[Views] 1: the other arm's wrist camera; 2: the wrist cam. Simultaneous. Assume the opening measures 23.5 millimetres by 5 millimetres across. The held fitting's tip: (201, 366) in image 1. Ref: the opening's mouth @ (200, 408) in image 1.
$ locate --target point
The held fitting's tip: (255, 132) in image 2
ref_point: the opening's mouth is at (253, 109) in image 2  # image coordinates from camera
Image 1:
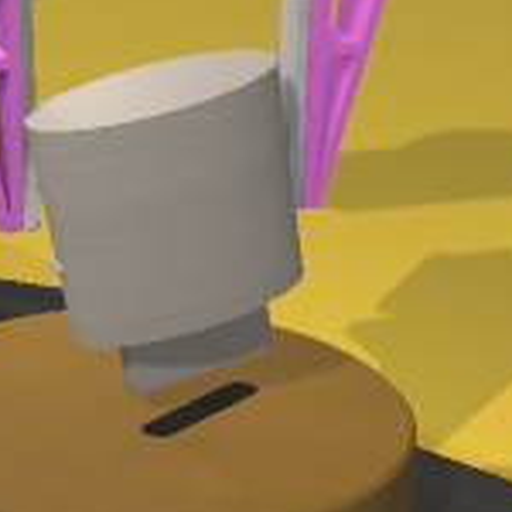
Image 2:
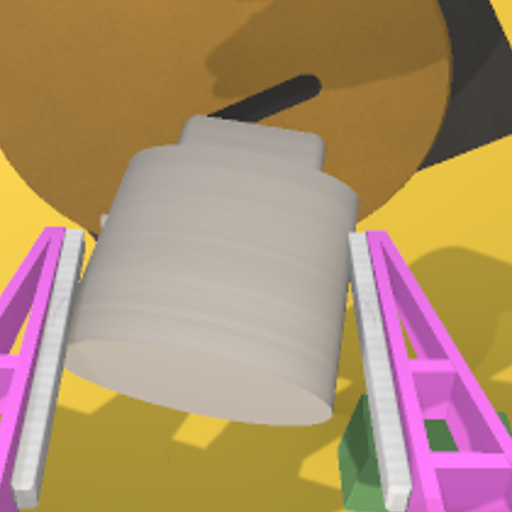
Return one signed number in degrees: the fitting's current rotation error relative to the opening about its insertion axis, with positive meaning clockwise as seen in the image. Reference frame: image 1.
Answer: 30

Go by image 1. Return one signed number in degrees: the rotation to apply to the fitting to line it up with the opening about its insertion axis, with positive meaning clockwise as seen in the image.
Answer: -30

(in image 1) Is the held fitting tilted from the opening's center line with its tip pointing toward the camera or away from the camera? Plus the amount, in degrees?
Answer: Away, 11°

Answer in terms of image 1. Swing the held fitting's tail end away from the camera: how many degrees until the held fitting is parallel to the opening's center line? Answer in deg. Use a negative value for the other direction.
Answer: 11

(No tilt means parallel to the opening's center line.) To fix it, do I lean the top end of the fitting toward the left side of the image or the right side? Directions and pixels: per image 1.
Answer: Right side
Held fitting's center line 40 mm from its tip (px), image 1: (154, 99)
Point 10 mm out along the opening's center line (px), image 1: (201, 342)
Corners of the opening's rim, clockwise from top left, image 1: (134, 428), (236, 379), (263, 389), (162, 439)
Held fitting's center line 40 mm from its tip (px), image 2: (190, 372)
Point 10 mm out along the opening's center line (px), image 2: (255, 150)
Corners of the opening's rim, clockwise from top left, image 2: (183, 125), (311, 69), (325, 92), (198, 146)
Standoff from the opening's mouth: 6.3 mm
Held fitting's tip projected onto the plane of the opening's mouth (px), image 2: (254, 107)
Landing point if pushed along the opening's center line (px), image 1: (200, 407)

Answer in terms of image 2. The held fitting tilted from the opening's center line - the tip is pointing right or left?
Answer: Right

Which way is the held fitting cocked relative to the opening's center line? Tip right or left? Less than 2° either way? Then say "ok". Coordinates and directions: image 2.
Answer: Right
